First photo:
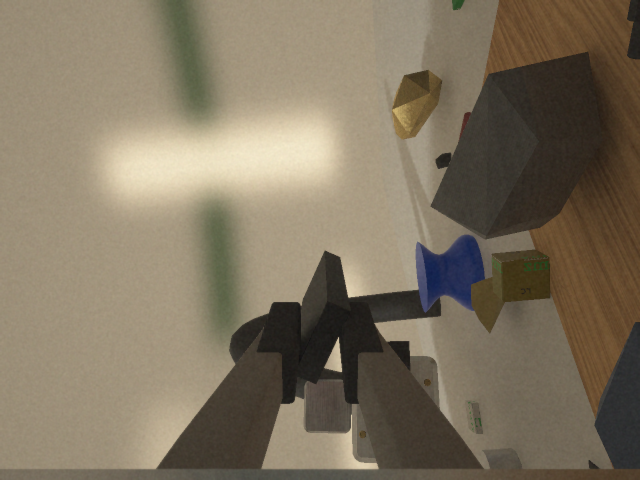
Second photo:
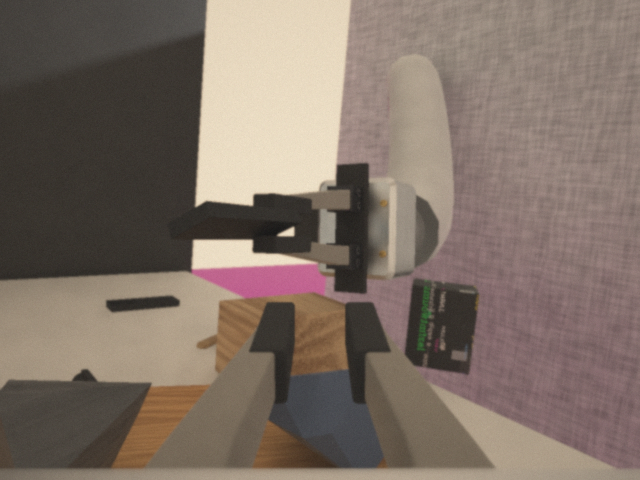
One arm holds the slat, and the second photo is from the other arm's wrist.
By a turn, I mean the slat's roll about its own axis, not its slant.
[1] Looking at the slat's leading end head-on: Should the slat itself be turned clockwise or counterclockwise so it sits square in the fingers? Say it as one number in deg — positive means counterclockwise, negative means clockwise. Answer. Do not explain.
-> -24
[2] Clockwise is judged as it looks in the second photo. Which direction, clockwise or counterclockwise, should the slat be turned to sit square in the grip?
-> clockwise
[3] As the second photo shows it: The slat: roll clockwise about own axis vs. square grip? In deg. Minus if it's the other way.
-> -24
